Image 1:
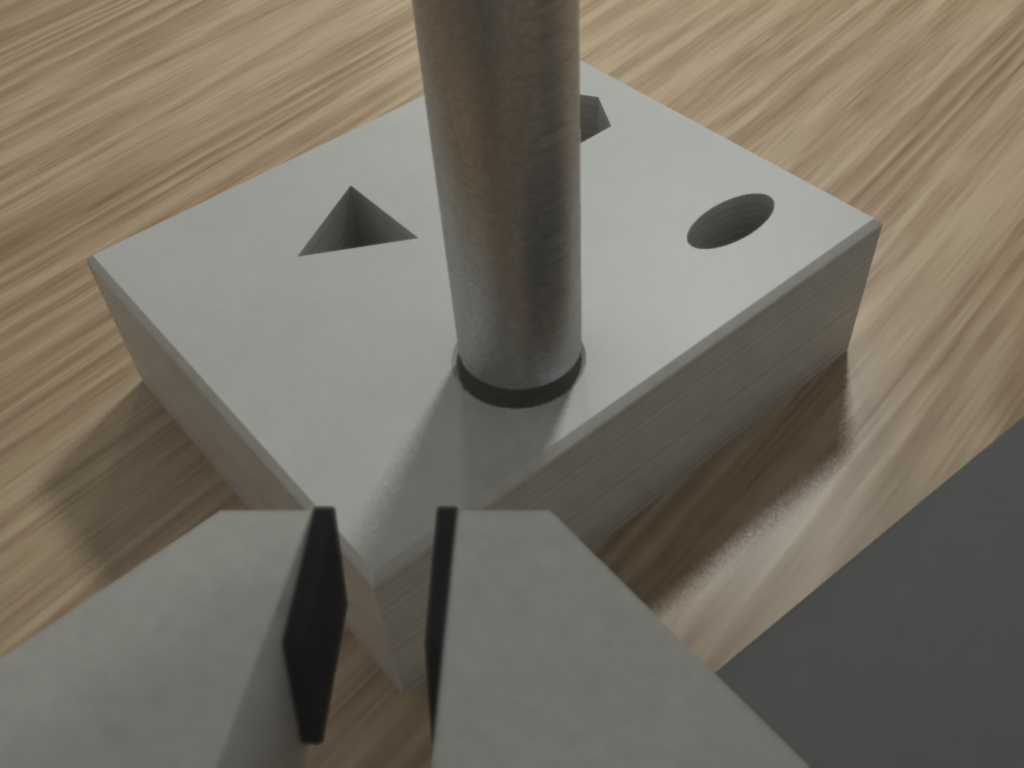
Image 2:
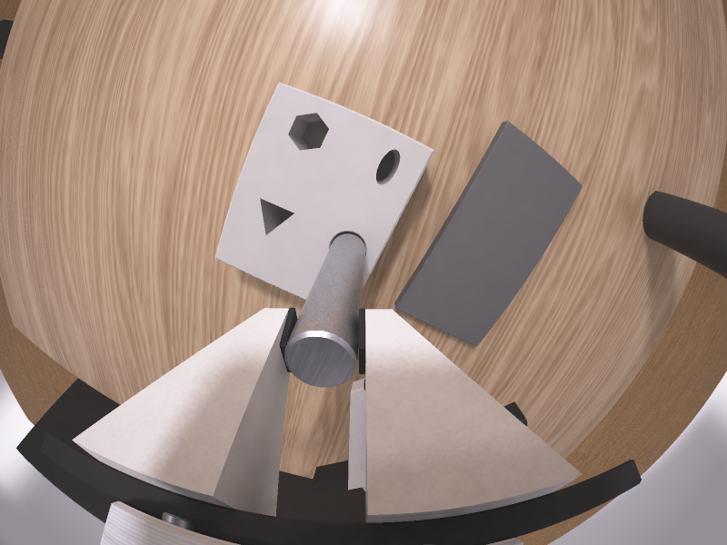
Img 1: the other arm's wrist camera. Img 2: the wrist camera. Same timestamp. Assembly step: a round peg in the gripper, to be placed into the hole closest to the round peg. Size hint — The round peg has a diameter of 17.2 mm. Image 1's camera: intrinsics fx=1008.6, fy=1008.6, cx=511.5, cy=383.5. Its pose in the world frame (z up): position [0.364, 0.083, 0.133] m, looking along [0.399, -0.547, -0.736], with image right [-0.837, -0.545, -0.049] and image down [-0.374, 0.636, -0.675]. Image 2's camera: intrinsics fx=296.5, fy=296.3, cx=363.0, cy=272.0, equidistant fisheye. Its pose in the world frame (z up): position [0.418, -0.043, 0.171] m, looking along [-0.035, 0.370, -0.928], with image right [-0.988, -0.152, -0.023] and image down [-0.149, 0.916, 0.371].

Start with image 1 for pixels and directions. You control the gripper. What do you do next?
It's lined up and straight, so guide it straight in.
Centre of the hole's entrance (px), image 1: (518, 358)
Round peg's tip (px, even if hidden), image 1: (520, 348)
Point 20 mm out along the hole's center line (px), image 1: (511, 249)
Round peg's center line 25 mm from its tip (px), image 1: (510, 205)
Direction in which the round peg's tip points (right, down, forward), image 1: [0.06, 0.68, 0.73]
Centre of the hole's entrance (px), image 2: (347, 249)
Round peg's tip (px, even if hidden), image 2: (348, 250)
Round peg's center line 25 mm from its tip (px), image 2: (343, 268)
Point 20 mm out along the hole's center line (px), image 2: (344, 263)
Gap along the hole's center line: 2 mm
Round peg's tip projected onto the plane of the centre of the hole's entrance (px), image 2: (348, 249)
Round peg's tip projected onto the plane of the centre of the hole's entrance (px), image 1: (520, 358)

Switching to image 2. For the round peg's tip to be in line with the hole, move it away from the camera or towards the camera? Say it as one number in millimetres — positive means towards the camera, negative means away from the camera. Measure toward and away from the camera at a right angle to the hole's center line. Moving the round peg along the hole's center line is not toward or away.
0
